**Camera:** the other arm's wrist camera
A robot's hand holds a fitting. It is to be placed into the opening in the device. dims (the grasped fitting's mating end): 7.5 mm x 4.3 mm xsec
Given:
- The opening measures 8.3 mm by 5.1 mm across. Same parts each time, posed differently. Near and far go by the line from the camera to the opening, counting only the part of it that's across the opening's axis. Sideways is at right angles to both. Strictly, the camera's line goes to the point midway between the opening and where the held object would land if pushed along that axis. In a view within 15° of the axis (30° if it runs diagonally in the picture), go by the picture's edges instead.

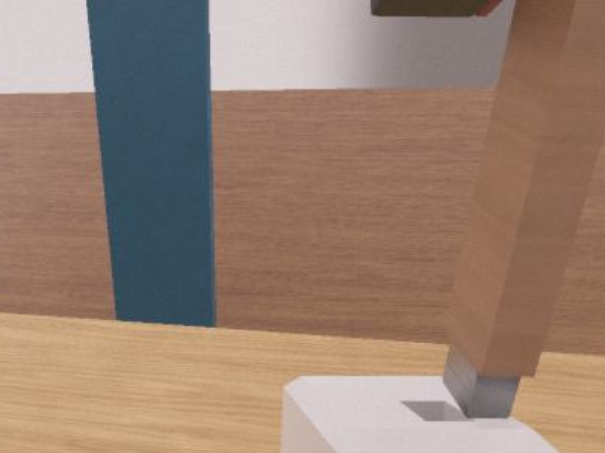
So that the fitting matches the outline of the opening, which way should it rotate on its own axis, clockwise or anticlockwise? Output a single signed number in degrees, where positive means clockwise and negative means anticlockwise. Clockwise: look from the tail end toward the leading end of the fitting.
-1.0

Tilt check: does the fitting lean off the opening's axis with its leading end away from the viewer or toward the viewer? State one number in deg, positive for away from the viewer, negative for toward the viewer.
14.9

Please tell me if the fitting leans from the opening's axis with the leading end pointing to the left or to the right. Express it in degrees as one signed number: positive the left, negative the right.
6.9
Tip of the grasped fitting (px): (473, 400)

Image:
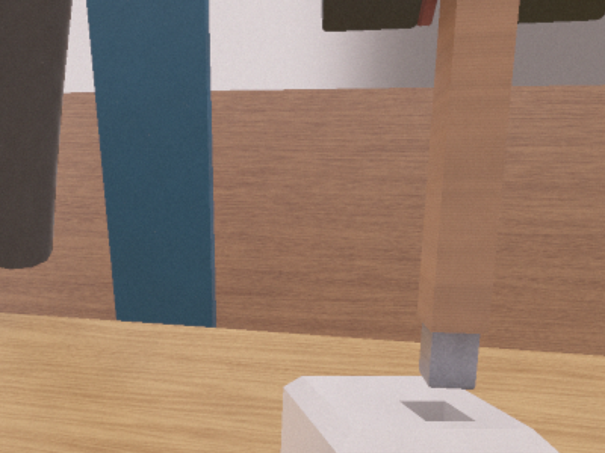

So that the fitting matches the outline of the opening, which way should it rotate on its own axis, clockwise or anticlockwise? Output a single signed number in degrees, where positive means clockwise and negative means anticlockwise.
-12.7

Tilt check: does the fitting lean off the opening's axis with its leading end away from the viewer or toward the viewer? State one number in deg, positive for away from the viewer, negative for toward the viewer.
0.0

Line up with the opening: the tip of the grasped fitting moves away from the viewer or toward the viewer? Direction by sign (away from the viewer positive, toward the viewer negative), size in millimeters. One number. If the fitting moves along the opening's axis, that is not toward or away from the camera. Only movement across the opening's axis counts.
2

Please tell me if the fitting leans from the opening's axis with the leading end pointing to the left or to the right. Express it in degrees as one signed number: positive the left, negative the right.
0.0
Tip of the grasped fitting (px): (445, 380)

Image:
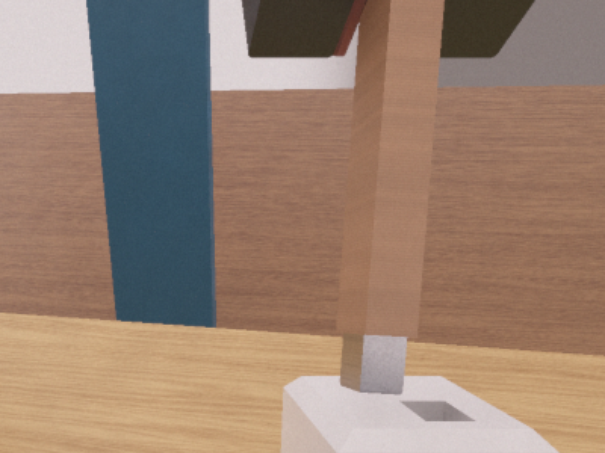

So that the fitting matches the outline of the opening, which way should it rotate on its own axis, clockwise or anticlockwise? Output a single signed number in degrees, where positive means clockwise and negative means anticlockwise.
0.0

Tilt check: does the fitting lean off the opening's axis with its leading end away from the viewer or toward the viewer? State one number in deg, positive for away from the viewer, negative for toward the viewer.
-8.8

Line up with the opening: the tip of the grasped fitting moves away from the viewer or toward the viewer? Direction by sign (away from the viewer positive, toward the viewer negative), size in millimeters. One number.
3

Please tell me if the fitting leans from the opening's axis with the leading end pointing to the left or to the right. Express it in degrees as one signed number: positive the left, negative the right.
0.4
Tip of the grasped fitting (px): (369, 390)

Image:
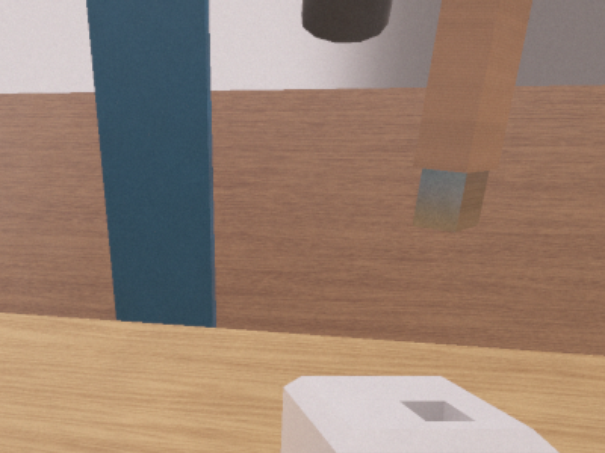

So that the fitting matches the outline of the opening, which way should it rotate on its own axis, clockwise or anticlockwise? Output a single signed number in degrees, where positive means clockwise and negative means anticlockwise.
-38.3

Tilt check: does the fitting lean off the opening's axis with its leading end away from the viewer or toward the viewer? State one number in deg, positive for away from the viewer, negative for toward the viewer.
5.2

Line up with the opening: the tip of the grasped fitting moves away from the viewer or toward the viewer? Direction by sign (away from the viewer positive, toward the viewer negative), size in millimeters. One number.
-2

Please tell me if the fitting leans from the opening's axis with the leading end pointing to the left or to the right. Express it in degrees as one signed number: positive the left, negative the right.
5.9
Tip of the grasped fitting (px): (445, 226)

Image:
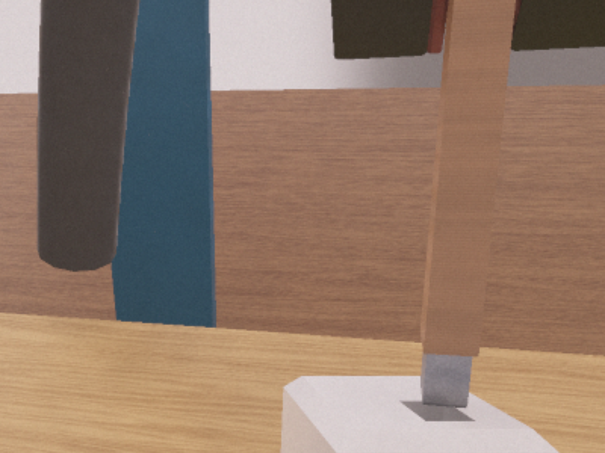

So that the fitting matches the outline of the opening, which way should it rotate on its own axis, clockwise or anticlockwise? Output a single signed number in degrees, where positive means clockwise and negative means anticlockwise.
-17.9

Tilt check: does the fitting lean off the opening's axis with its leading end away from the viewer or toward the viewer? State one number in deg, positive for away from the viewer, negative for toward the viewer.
2.5

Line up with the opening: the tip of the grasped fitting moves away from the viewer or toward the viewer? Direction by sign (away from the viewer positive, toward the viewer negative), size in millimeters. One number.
-2

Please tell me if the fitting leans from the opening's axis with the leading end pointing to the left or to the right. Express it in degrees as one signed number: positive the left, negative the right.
0.5
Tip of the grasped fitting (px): (442, 396)

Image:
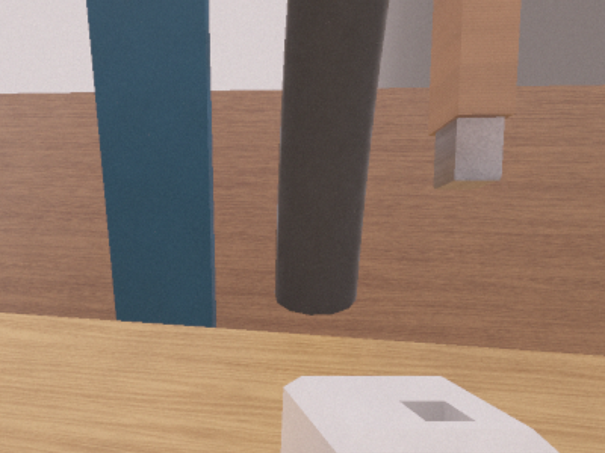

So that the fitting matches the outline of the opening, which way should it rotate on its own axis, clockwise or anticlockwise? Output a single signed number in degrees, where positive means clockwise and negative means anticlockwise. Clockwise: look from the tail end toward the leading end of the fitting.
-6.4

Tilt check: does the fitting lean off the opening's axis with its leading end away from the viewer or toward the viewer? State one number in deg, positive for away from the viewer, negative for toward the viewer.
-5.7

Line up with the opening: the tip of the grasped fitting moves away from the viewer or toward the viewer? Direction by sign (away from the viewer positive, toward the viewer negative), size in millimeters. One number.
-1

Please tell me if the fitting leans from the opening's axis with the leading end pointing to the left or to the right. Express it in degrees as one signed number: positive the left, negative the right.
-2.0
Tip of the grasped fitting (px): (465, 185)

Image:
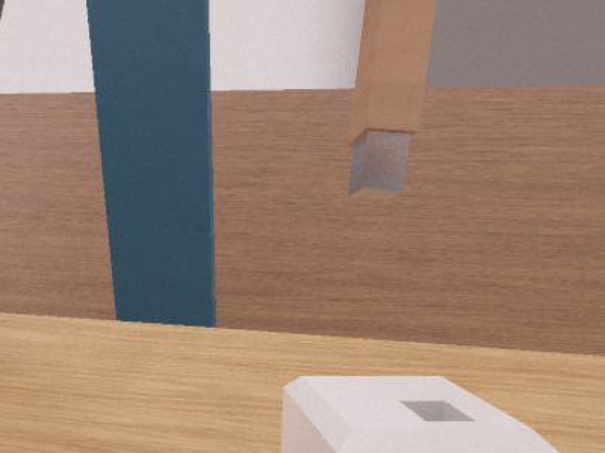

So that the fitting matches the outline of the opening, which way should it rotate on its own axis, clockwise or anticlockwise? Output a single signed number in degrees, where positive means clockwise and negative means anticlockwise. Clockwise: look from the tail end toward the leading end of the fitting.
-5.8

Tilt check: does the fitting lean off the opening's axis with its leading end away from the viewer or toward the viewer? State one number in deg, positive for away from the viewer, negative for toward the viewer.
-7.4

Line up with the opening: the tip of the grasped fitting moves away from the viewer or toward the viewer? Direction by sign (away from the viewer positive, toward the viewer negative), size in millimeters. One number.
-3

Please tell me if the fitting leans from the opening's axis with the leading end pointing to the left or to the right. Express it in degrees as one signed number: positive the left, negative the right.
3.2
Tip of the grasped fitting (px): (373, 194)

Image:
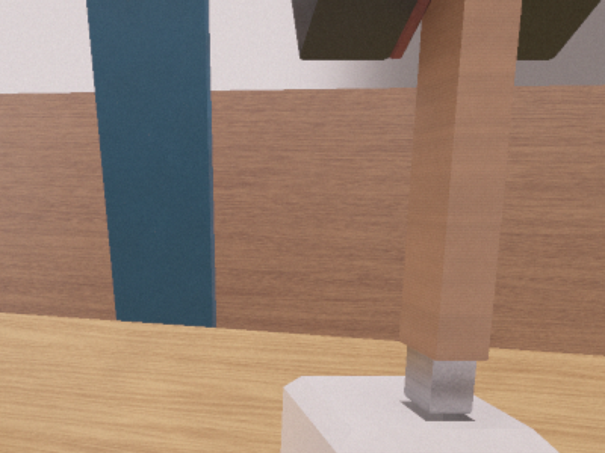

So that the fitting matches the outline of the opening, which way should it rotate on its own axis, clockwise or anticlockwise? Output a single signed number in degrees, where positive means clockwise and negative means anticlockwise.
0.0

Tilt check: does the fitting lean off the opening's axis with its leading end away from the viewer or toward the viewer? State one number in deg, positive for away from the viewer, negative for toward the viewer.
0.0

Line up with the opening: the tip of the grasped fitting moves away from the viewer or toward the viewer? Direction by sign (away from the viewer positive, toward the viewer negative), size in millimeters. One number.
0

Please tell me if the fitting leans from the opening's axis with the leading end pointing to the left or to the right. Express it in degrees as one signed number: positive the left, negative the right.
0.0
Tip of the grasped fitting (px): (436, 404)
